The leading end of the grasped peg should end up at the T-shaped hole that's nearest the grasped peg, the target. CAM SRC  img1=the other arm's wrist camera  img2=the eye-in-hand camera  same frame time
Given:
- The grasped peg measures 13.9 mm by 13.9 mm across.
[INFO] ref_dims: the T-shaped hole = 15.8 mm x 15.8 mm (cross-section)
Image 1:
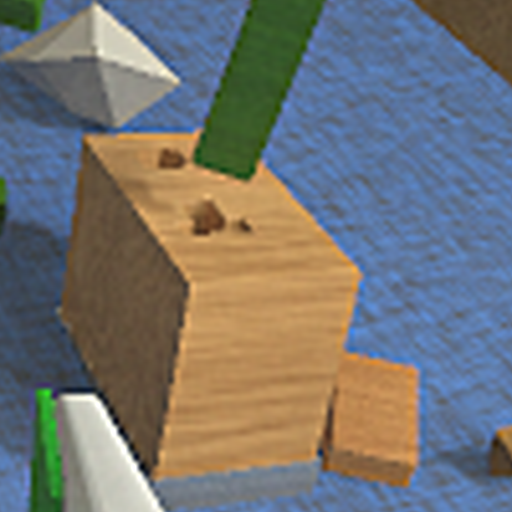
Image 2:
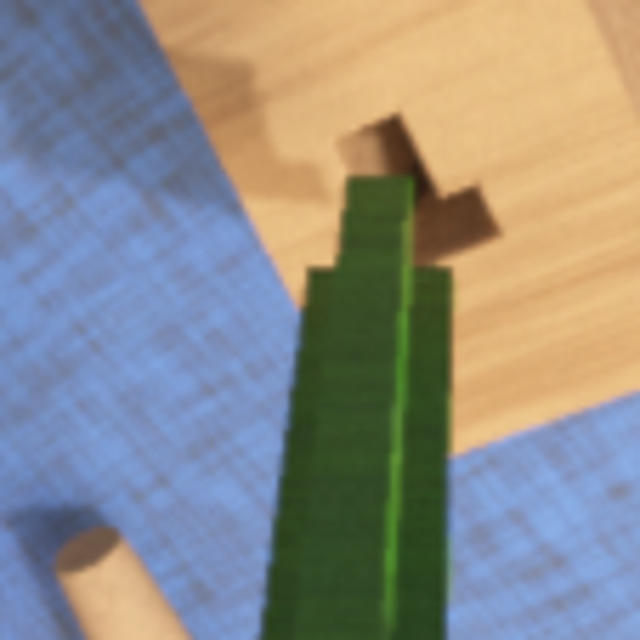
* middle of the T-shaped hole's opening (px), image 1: x=206, y=215
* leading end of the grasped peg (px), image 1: x=223, y=155
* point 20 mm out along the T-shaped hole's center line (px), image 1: x=220, y=136
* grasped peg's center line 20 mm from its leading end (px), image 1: x=250, y=87
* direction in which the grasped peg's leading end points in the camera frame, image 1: [-0.18, 0.69, 0.70]
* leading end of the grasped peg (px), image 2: x=379, y=237
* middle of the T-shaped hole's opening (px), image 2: x=397, y=195
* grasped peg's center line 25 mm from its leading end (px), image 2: x=365, y=406
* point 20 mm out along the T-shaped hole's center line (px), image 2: x=352, y=262
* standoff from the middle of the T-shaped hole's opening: 15.2 mm
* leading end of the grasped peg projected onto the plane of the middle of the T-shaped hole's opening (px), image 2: x=412, y=188
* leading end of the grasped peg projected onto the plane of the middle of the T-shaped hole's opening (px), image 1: x=213, y=215
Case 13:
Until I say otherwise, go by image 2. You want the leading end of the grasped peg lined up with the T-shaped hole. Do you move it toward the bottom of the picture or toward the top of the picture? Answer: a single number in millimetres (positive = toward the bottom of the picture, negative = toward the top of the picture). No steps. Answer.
0.8
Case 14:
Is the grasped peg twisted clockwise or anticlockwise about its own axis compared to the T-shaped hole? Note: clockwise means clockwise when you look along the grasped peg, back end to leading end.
clockwise
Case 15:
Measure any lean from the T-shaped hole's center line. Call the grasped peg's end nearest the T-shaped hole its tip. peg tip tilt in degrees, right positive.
-9
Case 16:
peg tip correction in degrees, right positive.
9
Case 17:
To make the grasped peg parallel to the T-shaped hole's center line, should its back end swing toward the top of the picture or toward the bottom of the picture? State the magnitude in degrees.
14° up
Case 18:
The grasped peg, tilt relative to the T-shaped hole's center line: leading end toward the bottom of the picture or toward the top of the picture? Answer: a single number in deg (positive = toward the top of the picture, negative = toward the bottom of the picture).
14
